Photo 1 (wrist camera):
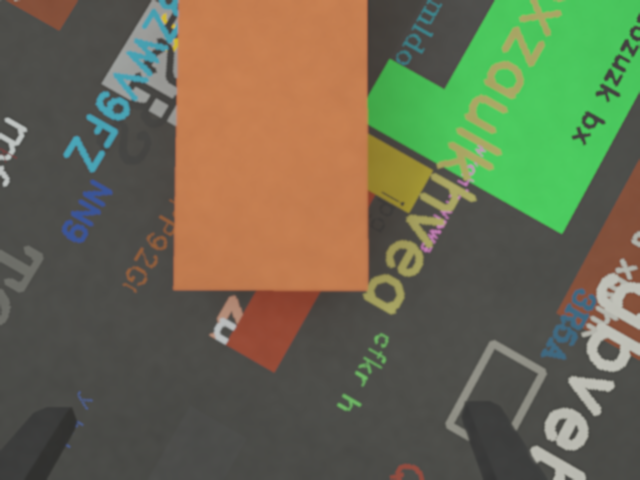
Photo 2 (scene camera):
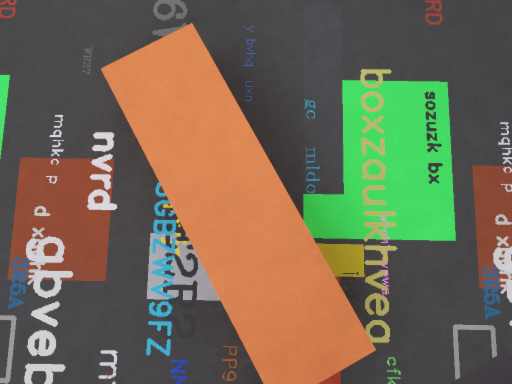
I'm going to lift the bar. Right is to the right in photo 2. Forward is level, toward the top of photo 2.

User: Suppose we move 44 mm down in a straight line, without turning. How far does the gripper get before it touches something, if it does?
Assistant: About 25 mm
